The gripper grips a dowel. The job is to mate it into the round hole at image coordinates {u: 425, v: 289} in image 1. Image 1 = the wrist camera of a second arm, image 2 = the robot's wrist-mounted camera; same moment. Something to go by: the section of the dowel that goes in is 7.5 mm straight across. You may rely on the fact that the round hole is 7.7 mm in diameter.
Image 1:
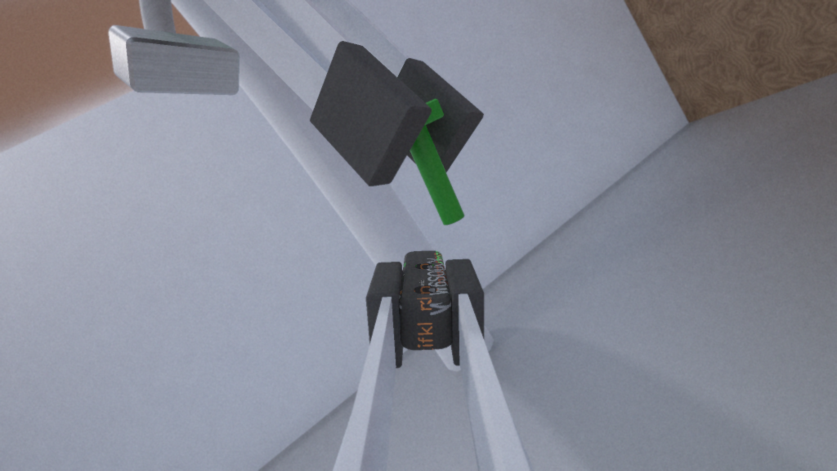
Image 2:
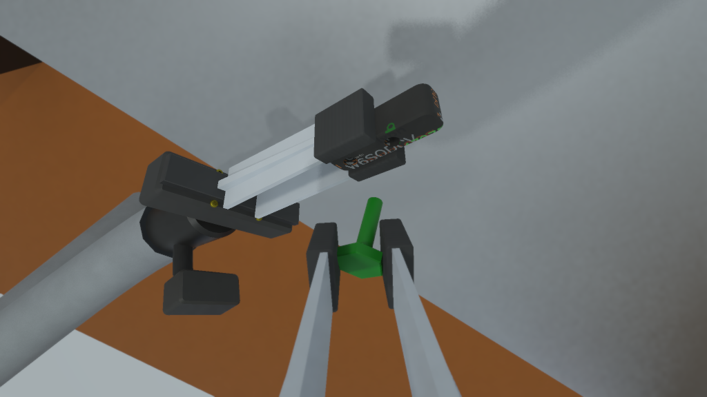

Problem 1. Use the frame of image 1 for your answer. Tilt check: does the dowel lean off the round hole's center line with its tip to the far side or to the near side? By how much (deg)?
Far side, 4°
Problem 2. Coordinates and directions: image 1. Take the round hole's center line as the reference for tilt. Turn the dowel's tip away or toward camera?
toward
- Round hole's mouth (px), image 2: (350, 161)
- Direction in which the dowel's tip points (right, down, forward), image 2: [0.23, -0.74, 0.63]
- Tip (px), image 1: (453, 219)
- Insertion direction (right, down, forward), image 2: [-0.05, -0.90, 0.42]
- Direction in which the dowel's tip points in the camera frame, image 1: [0.42, 0.87, 0.25]
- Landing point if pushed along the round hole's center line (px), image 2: (372, 164)
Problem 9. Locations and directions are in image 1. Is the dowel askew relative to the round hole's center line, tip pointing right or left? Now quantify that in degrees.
Right, 22°
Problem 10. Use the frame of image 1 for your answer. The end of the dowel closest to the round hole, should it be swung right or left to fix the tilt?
It should be swung left.
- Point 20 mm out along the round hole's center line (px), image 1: (423, 228)
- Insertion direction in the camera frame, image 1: [0.04, 0.97, 0.22]
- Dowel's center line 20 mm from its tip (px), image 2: (366, 235)
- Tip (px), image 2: (375, 202)
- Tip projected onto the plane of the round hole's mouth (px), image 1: (455, 281)
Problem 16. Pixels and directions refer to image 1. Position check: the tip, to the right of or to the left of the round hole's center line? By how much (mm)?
Right, 9.7 mm
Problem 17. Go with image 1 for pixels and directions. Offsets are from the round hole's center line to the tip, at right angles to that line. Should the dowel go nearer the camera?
Yes
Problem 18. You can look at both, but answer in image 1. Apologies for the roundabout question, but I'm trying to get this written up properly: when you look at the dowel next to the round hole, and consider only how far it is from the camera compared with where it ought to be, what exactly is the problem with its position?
It's too far from the camera
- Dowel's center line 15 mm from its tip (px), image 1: (435, 177)
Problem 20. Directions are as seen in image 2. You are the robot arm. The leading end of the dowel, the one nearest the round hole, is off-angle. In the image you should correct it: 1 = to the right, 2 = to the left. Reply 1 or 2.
2
